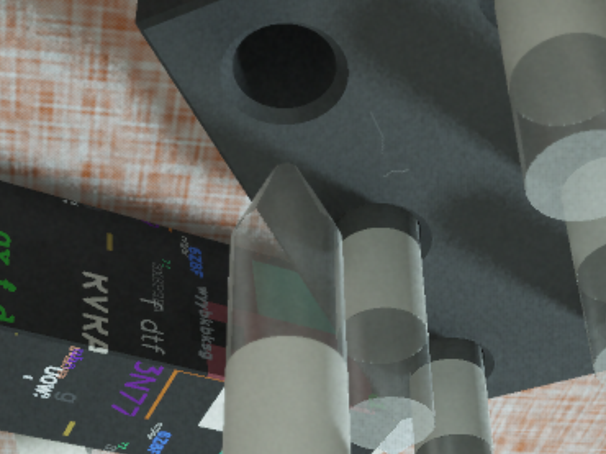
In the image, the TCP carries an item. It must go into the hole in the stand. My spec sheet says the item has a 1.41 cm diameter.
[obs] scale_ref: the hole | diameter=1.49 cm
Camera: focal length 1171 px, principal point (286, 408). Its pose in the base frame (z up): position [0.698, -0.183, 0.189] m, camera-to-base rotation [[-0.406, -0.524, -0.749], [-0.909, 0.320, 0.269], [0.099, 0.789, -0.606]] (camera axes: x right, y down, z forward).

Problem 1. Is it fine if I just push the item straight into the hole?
Yes. It's lined up and straight, so guide it straight in.
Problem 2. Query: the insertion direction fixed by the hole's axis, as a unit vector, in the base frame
[0.00, -0.11, -0.99]
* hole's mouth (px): (284, 75)
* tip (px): (285, 173)
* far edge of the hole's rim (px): (284, 116)
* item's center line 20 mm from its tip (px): (286, 288)
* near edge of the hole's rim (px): (284, 31)
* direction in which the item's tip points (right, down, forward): [0.00, -0.82, 0.57]
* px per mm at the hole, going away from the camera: 5.7
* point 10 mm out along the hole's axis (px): (284, 123)
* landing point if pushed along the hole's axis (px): (286, 74)
